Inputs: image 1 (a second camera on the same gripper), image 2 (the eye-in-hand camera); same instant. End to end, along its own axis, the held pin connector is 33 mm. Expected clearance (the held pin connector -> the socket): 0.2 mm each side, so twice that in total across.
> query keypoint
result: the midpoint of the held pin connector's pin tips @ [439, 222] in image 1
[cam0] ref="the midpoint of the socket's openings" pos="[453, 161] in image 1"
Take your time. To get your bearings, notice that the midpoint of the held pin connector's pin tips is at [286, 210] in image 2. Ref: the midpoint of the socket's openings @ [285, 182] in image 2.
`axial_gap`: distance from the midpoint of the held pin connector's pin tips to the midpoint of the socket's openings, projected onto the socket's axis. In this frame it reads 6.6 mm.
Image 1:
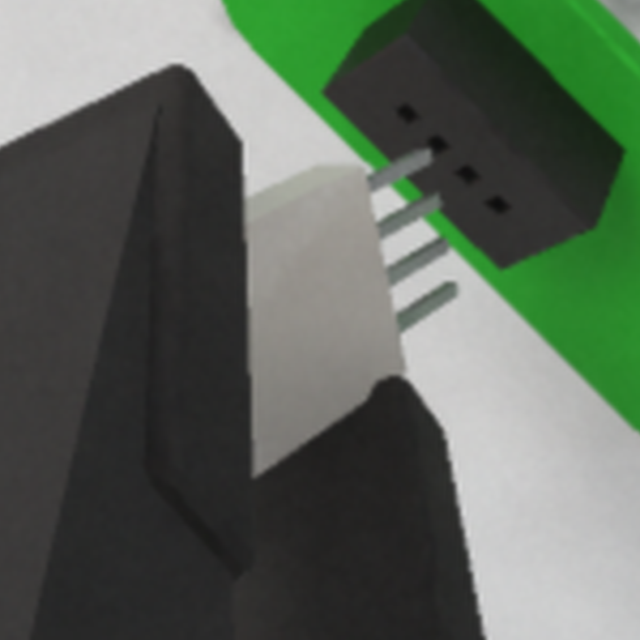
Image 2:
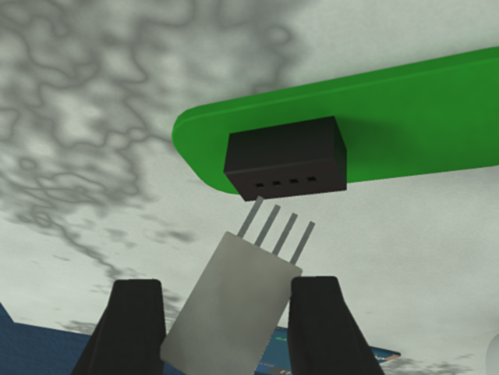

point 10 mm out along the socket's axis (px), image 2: [281, 229]
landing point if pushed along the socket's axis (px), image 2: [288, 180]
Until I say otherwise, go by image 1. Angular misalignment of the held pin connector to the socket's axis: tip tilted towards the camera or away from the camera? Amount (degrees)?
away, 10 deg
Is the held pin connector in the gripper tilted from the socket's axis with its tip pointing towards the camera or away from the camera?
away
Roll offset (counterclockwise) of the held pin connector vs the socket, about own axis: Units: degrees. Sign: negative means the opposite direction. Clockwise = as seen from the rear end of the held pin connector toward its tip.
-24
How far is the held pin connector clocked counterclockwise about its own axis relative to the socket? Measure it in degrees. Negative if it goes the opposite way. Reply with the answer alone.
-24
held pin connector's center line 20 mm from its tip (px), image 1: [257, 326]
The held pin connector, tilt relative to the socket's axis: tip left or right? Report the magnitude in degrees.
right, 21 deg
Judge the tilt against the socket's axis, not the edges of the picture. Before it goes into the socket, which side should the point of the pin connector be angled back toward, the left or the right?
It should be angled back toward the left.
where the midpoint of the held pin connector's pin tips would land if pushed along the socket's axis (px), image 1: [467, 166]
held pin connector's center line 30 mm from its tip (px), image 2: [205, 364]
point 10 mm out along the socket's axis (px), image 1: [407, 246]
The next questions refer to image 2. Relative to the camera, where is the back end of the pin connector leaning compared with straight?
Away from the camera
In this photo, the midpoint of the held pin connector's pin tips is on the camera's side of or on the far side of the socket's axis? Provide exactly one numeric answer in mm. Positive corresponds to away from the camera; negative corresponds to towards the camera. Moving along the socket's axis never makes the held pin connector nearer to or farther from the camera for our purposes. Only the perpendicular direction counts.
-1.0
